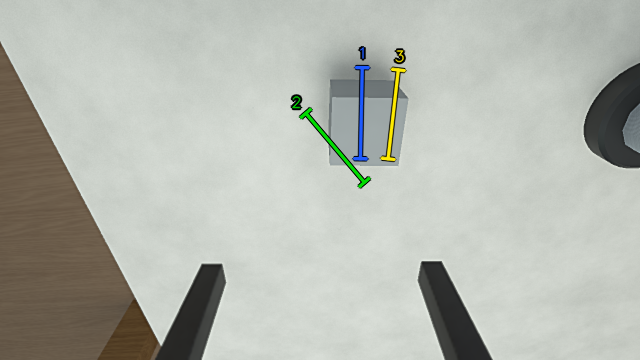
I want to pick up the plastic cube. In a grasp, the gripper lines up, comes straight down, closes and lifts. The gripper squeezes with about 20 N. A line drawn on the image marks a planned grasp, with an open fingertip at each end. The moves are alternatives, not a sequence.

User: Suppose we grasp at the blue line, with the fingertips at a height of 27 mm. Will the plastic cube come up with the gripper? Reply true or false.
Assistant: true

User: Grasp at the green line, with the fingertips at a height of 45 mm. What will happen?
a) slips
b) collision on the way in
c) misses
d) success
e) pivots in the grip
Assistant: a
